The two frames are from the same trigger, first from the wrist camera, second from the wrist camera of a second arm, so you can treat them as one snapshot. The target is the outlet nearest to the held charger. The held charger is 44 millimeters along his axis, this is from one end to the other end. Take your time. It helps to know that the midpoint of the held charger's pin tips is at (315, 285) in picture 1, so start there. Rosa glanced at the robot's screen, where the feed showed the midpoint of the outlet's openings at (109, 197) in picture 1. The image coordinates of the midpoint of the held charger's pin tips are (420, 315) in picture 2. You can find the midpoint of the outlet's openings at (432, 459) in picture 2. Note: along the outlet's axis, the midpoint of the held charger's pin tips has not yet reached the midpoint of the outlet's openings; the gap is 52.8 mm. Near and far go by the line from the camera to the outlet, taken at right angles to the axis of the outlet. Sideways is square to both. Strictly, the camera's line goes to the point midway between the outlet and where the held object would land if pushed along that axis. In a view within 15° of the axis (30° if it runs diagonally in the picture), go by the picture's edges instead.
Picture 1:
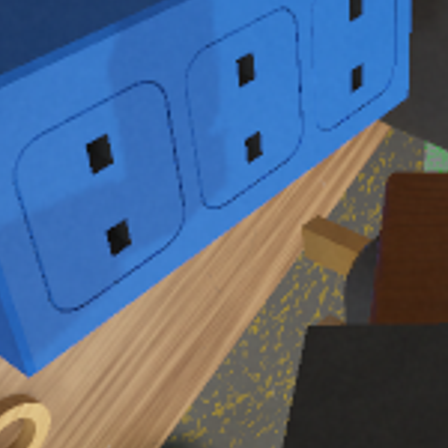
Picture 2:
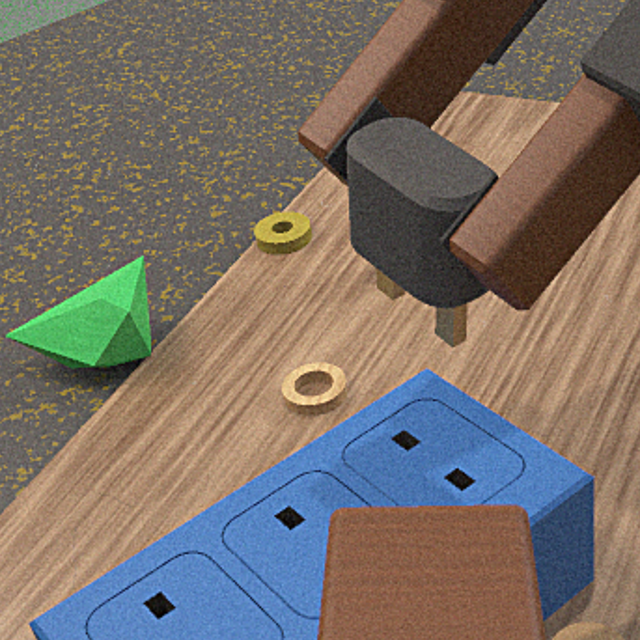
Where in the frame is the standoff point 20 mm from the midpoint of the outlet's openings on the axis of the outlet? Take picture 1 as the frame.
(179, 237)
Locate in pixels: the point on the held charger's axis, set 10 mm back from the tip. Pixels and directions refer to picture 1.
(358, 307)
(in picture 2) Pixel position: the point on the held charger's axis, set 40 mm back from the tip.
(421, 171)
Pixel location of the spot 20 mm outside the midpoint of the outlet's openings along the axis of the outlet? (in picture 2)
(425, 404)
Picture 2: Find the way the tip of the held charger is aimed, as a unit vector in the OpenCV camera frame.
[0.00, 0.73, 0.69]
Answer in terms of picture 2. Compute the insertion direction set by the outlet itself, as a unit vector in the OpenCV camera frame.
[0.10, 0.76, 0.64]
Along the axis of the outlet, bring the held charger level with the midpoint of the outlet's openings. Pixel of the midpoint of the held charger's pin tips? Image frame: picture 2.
(439, 472)
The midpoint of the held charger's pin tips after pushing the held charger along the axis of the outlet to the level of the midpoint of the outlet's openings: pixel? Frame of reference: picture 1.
(113, 172)
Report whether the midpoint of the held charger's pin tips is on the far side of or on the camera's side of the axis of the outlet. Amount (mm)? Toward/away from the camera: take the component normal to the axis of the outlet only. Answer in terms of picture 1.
Camera's side, 3.0 mm
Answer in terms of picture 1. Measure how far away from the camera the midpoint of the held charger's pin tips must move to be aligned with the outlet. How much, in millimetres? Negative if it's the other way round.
3.0
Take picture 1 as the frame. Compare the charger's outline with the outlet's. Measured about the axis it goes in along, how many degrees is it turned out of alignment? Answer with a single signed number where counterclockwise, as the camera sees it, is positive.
-2 degrees
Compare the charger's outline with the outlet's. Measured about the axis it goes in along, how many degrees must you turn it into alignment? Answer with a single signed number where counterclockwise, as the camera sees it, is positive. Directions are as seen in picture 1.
+2 degrees
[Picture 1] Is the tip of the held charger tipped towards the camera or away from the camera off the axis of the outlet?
Away
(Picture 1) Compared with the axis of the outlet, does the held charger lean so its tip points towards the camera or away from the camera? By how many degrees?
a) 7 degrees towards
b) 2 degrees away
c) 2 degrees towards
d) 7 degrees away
d
